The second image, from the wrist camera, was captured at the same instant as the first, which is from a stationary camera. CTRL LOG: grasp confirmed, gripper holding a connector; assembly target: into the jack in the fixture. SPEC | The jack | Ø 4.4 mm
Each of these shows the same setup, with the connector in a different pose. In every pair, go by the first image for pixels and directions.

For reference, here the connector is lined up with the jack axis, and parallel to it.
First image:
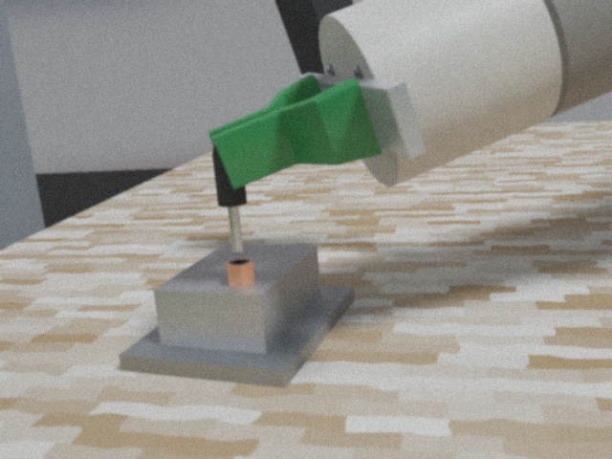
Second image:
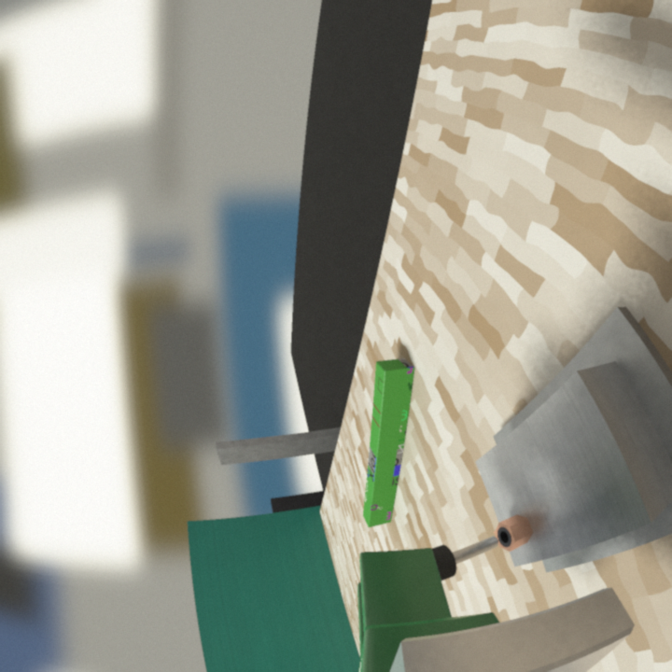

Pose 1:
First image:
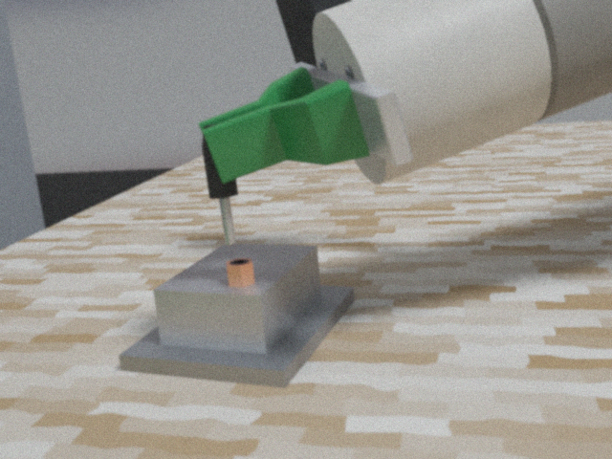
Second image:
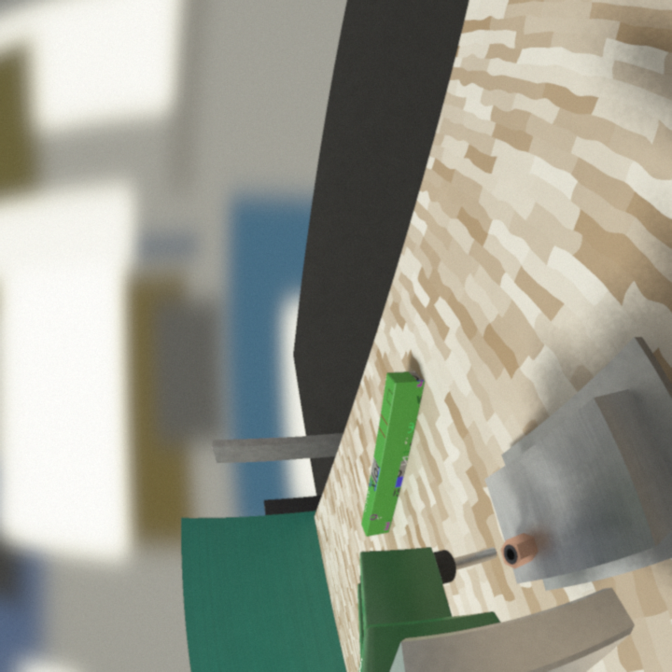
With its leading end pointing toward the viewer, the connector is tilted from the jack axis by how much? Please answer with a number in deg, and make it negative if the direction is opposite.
3
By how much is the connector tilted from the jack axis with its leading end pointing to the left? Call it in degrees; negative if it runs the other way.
-2
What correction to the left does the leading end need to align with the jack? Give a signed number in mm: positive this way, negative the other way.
-2
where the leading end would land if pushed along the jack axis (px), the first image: (232, 261)
